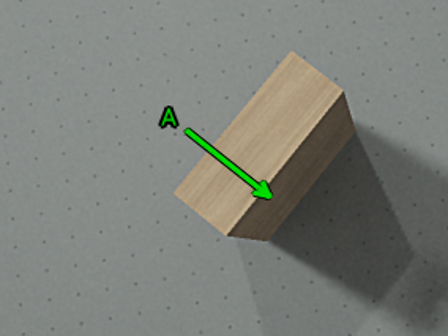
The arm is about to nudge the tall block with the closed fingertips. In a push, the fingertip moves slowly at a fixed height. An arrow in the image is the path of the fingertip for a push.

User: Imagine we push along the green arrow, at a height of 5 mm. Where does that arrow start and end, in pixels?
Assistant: From [187, 131] to [268, 195]

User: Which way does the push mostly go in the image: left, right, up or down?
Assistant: right

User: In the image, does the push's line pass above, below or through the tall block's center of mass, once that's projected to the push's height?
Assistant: Below it

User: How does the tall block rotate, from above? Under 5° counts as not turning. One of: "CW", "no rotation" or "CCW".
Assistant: CCW
